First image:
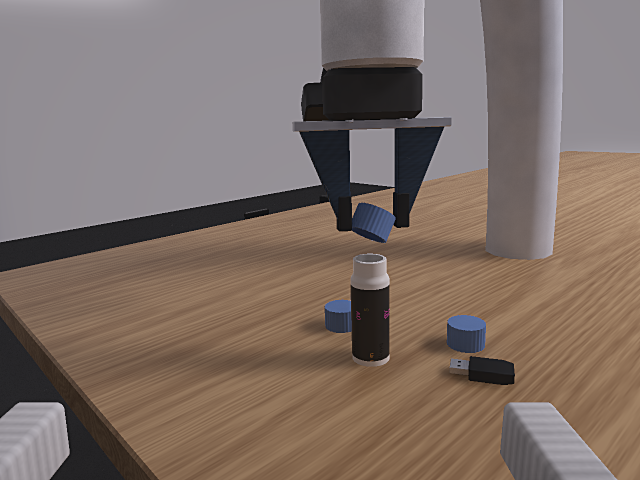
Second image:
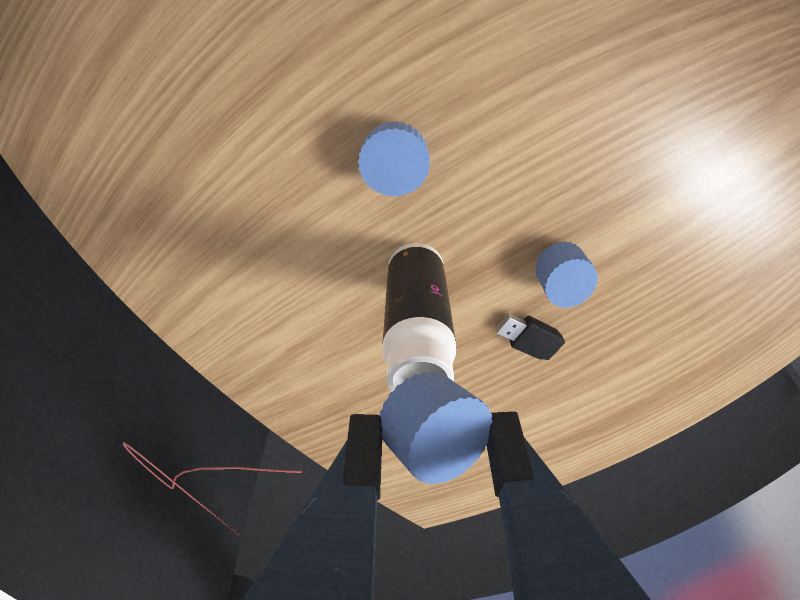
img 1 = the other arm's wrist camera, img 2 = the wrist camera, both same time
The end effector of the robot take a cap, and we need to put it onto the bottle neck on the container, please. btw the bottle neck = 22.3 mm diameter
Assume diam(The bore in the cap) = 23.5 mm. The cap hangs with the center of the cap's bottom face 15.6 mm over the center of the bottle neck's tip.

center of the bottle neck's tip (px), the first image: (369, 258)
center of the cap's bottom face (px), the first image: (367, 234)
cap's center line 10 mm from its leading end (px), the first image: (372, 221)
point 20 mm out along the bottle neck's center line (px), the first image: (369, 229)
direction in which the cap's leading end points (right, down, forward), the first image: [-0.39, 0.91, -0.14]
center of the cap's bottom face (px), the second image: (419, 413)
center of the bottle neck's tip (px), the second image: (420, 381)
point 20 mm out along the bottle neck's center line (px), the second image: (422, 430)
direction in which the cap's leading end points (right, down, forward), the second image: [-0.47, -0.24, 0.85]
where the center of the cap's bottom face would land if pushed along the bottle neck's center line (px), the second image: (418, 375)
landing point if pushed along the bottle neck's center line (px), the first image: (367, 257)
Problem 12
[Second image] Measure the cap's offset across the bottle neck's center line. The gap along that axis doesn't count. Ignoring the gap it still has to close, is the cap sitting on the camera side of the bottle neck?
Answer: Yes
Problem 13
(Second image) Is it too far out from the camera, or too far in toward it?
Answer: Too far in toward the camera, 2.8 mm.
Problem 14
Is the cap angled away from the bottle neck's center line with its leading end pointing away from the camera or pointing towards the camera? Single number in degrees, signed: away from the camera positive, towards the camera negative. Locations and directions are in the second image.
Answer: 18
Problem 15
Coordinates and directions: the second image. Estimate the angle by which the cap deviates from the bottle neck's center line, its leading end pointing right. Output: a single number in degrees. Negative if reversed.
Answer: -30
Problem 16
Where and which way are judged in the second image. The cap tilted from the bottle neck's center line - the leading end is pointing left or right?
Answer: left
